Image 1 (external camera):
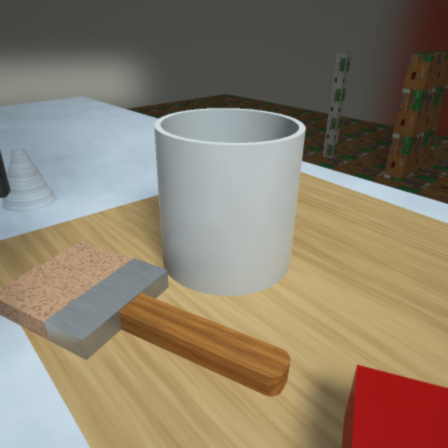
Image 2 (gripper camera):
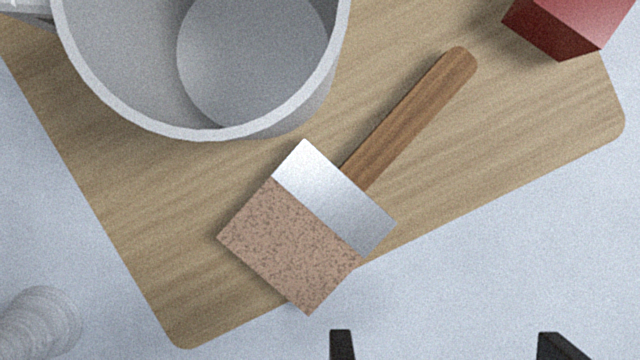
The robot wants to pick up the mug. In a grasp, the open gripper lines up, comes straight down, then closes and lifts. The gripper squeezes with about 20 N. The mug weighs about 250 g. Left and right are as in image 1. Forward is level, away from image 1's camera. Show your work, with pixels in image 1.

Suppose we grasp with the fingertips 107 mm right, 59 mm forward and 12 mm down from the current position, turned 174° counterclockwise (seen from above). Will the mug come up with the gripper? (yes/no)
Open fingertips: (236, 179) and (259, 237)
Their height above the table: 63 mm
Way in: clear.
The fingers overlap it by 30 mm from their tips.
Width at the pads: 4 mm
Once gripped, the pads press on it about 5° from head-on.
Weight: about 250 g
Center of mass: (226, 202), 48 mm horizontally from the middle of where it's gripped
The pads can hold that.
Answer: yes
